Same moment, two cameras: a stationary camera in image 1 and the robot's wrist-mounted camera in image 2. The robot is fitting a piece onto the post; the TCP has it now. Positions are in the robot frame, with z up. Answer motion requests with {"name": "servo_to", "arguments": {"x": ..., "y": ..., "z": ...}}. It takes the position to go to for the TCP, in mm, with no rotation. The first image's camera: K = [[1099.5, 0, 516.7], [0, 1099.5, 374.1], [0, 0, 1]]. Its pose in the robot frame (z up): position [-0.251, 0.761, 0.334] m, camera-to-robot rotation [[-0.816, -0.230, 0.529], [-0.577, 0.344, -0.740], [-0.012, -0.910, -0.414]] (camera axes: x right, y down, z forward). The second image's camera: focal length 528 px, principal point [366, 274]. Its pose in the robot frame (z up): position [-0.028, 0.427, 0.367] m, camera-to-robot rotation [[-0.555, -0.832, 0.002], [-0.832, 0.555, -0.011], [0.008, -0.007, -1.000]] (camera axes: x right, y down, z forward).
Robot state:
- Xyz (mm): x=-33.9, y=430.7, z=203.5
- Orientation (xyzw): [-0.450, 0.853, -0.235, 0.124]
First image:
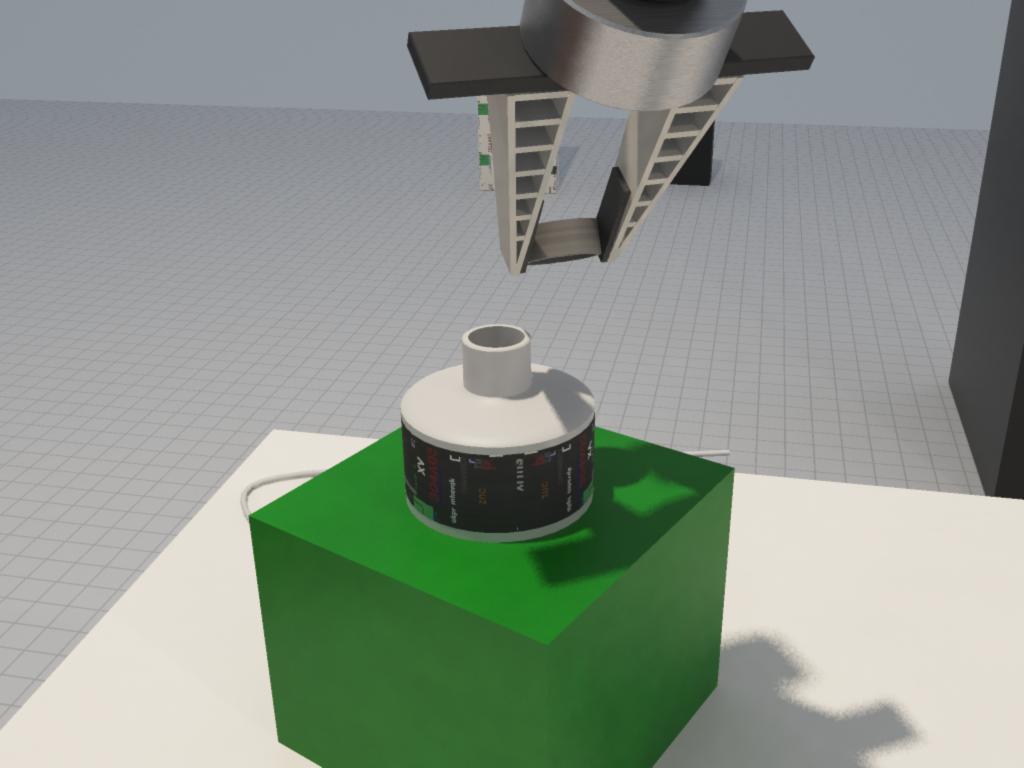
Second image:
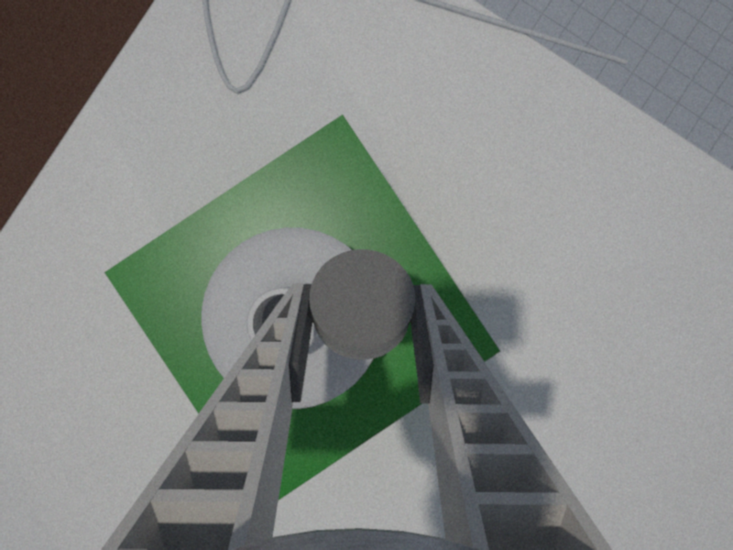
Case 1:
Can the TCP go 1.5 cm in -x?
{"name": "servo_to", "arguments": {"x": -48.9, "y": 430.7, "z": 203.5}}
